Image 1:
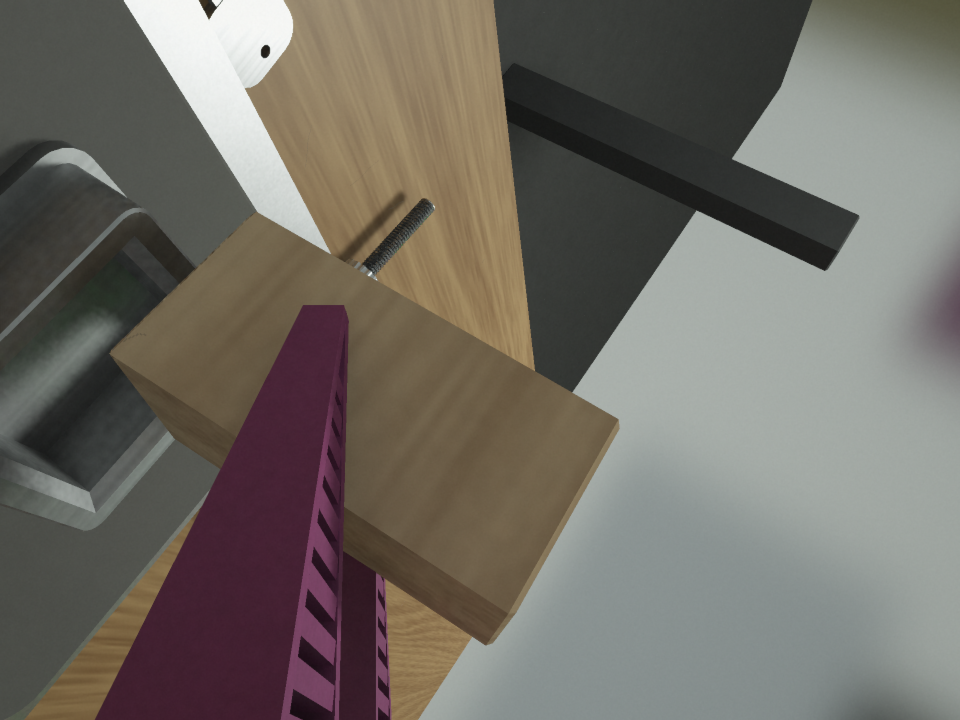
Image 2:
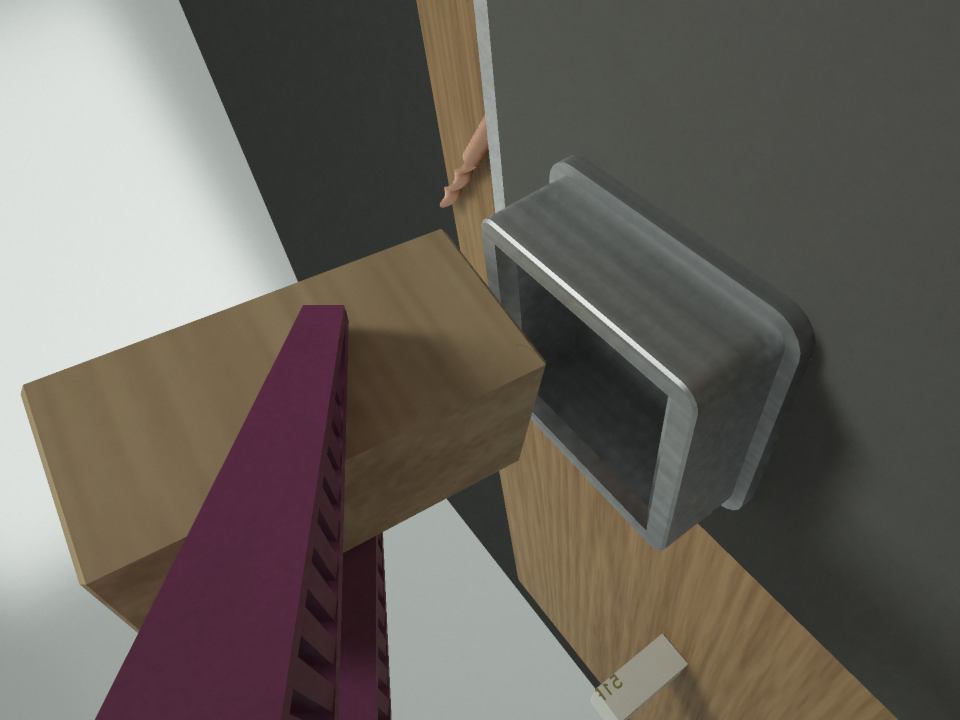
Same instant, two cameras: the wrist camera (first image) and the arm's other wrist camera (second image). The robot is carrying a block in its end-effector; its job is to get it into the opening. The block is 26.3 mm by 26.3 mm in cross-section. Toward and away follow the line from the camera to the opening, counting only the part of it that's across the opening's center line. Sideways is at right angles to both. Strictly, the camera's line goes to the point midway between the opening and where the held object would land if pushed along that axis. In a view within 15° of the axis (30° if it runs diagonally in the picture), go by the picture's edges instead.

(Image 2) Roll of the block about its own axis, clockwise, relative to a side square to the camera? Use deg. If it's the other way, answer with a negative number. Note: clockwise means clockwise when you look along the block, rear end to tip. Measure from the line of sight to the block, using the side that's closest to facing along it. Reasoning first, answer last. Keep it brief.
Across its tip, its midline runs from (443, 290) to (532, 412)
Square to the camera, that would run from (450, 271) to (520, 424)
So it's rolled about 29° counterclockwise
Answer: -29
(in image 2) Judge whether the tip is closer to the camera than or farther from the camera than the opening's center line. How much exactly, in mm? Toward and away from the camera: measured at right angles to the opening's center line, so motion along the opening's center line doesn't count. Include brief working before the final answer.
Image 2: tip at (485, 348), opening at (573, 392)
Image 1: tip at (209, 328), opening at (113, 388)
Let g be the gap along the axis, d the offset away from image 2's camera, and s the offset downward in image 2
s ≈ -12.2 mm
In image 2 it looks 7.0 mm out along the axis: 0.93 g + 0.38 d + 0.02 s = 7.0
In image 1 it looks 3.6 mm out along the axis: 0.78 g - 0.54 d - 0.32 s = 3.6
Solving: g = 4.8 mm, d = 7.4 mm
Answer: 7.4 mm farther
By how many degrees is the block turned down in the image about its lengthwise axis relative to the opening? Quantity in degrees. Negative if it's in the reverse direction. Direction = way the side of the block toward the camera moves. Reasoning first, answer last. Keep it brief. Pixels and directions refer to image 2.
Across its tip, its midline runs from (443, 290) to (532, 412)
Matched to the opening, that would run from (443, 299) to (533, 404)
So it's rolled about 9° down in the image
Answer: 9
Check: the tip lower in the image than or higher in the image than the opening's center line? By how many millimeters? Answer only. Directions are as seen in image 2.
12.2 mm higher
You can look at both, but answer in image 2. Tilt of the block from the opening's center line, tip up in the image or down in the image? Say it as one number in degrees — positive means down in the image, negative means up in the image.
6
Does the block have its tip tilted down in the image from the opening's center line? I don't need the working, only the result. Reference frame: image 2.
yes
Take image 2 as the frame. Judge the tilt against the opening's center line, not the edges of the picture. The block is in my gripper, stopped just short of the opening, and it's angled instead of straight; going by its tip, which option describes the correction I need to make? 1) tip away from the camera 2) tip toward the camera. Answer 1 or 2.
2
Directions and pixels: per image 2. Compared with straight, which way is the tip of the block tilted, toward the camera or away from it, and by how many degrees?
Away from the camera, 4°
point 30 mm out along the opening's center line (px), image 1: (269, 509)
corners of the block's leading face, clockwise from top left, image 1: (111, 349), (250, 215), (279, 313), (172, 430)
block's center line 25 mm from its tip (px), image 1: (352, 418)
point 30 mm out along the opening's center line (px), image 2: (390, 514)
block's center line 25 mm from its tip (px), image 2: (329, 418)
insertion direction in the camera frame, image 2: [0.81, -0.50, 0.30]
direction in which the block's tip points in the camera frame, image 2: [0.85, -0.39, 0.36]
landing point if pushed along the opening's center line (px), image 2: (511, 332)
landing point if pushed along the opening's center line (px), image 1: (185, 312)
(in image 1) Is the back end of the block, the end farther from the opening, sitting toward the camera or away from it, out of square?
Away from it
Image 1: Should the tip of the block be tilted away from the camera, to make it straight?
Yes
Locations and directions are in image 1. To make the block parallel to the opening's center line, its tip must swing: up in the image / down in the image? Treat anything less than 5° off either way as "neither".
neither
